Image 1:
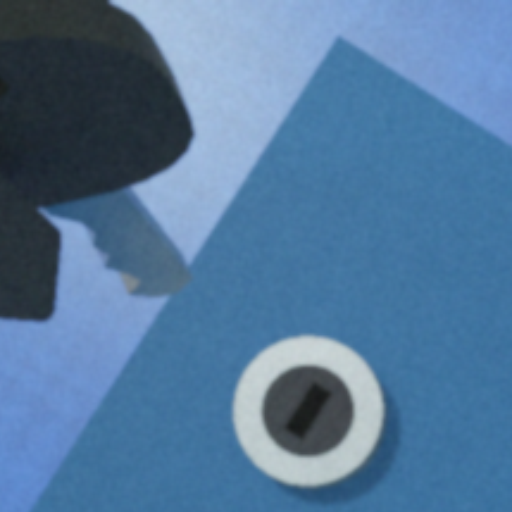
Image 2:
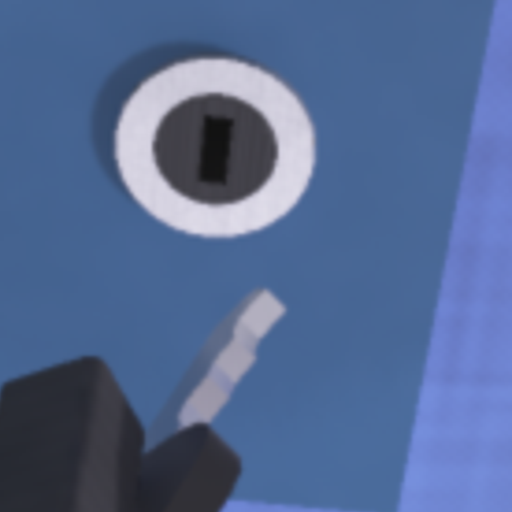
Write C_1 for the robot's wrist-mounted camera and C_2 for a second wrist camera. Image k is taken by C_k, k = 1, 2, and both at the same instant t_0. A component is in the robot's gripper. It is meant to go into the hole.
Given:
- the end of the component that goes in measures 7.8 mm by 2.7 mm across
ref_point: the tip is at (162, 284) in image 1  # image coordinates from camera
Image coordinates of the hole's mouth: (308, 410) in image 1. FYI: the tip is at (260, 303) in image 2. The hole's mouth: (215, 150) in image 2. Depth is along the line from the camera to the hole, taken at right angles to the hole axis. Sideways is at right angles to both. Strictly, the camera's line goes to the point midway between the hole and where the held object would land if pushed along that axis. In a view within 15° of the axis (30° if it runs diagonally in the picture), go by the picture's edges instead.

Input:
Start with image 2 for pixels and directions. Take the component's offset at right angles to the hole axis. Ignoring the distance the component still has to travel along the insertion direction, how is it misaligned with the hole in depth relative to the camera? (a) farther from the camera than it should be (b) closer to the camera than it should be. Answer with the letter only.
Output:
a
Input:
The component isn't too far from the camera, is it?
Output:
Yes, it is.
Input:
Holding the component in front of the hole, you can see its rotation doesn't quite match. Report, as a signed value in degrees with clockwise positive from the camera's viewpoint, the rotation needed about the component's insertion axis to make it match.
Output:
-38 degrees
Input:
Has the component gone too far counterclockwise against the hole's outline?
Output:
No
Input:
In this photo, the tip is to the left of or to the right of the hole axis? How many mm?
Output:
Right, 5.9 mm
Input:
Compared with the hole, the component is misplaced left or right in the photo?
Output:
Right
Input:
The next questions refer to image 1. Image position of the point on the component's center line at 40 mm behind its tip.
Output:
(25, 127)
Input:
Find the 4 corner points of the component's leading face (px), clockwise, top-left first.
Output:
(147, 274), (167, 269), (176, 293), (157, 298)
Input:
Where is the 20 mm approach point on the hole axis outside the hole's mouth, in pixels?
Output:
(240, 349)
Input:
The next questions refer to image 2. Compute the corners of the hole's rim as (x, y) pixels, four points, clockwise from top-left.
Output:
(204, 114), (233, 118), (226, 184), (197, 181)
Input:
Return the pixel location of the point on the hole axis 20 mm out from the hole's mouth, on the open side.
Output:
(205, 241)
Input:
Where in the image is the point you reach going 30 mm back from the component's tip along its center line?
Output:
(148, 480)
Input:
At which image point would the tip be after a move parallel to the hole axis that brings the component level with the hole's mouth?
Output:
(268, 160)
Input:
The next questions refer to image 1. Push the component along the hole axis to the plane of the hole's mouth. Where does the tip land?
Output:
(276, 386)
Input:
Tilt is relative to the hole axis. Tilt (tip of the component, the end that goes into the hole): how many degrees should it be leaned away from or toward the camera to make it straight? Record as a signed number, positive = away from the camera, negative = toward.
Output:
-16°
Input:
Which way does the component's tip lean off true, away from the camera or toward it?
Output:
Away
